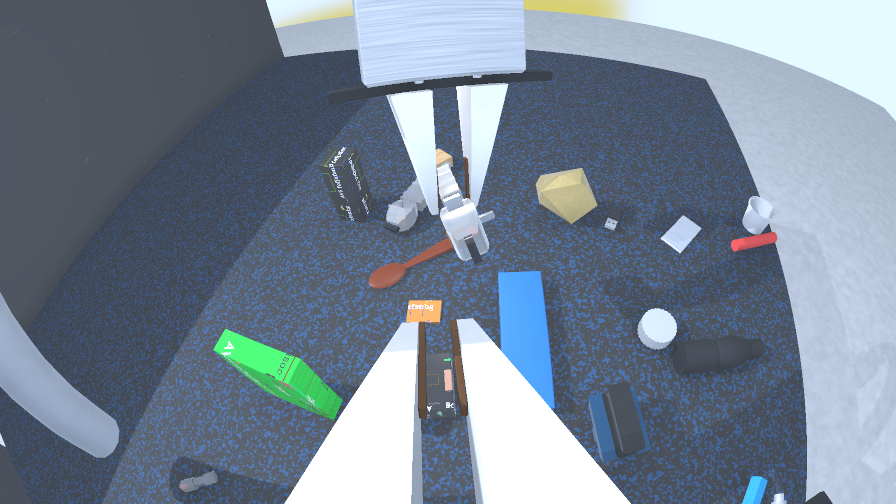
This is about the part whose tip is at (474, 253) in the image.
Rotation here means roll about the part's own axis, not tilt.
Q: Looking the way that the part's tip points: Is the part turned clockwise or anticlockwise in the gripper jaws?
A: clockwise
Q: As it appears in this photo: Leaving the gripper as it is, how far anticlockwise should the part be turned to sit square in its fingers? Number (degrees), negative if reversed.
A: -18
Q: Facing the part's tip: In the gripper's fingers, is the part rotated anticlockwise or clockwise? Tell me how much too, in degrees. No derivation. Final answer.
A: 18° anticlockwise
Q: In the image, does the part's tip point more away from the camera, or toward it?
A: toward
